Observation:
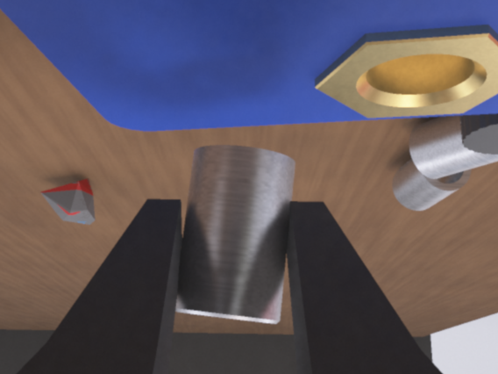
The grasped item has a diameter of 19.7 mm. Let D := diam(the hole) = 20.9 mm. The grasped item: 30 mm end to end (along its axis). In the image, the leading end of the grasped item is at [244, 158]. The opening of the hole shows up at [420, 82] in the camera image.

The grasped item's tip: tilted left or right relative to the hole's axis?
Right

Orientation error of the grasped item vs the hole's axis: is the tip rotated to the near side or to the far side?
Near side

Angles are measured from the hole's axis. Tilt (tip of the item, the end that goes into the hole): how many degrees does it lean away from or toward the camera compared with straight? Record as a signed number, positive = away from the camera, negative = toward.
-5.2°
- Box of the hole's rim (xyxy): [366, 58, 475, 103]
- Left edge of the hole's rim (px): [366, 85]
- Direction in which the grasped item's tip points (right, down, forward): [0.12, -0.97, 0.22]
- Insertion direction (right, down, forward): [0.02, -0.95, 0.33]
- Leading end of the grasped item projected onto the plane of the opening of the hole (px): [245, 83]
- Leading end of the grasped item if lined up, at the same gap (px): [425, 158]
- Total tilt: 8.3°
